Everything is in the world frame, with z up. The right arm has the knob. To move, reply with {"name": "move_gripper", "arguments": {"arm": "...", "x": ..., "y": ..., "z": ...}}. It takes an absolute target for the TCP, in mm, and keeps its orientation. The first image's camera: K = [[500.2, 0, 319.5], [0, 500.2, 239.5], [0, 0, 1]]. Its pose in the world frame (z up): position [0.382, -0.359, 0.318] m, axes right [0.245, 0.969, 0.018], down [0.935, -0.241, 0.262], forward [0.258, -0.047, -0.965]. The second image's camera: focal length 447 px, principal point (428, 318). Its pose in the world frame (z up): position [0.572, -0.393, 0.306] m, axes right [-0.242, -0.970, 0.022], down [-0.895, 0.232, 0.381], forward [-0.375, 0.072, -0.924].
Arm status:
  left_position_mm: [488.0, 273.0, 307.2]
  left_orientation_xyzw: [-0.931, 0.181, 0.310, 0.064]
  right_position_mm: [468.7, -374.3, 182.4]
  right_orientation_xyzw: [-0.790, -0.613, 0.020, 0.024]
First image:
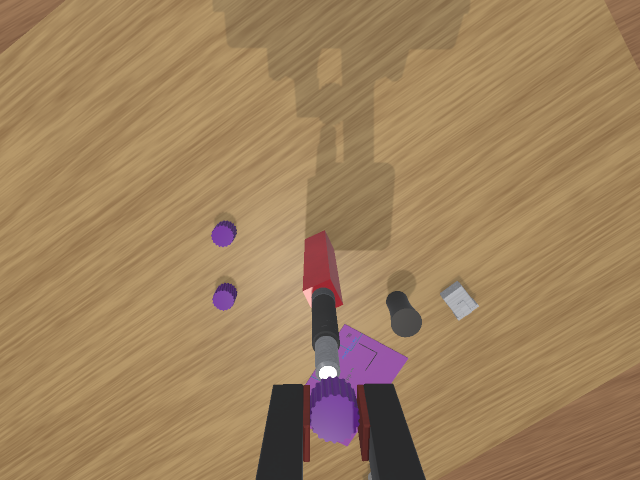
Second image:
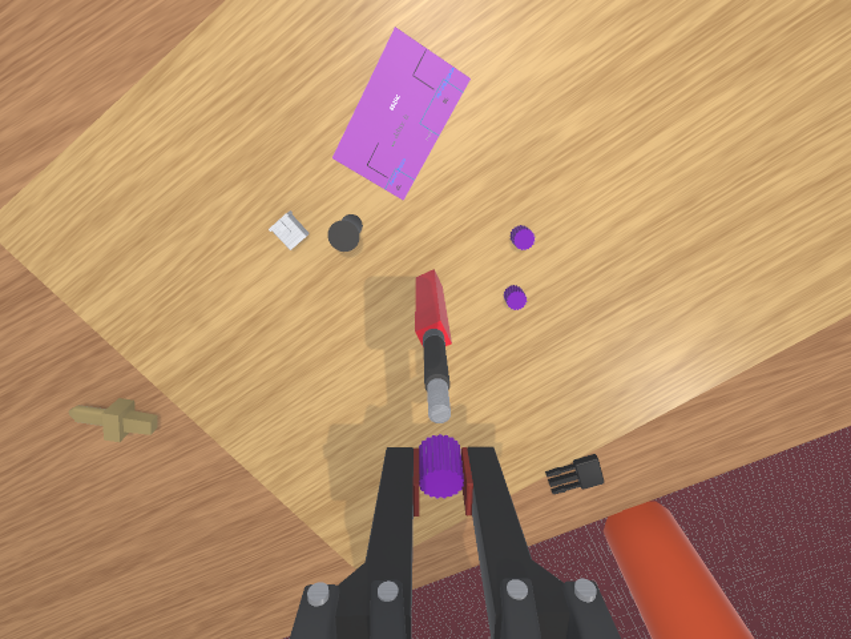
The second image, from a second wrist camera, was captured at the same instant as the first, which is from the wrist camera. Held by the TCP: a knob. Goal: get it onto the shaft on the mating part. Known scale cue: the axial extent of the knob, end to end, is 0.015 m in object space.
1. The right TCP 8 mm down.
{"name": "move_gripper", "arguments": {"arm": "right", "x": 468.7, "y": -374.3, "z": 174.4}}

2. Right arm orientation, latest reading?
[-0.790, -0.613, 0.020, 0.024]

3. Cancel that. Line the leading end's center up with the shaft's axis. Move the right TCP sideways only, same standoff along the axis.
{"name": "move_gripper", "arguments": {"arm": "right", "x": 470.0, "y": -375.6, "z": 182.4}}
